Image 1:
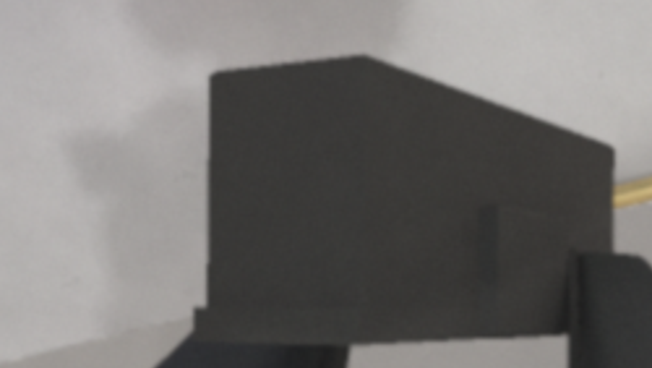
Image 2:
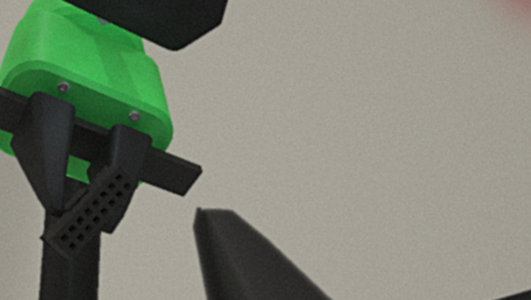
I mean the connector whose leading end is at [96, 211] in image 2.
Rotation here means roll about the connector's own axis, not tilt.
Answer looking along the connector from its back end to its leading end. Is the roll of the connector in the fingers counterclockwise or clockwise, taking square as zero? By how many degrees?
Counterclockwise, 26 degrees

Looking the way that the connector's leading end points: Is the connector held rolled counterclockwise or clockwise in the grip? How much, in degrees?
Counterclockwise, 26 degrees

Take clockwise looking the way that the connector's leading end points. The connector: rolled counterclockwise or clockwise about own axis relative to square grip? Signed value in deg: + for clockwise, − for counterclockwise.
-26
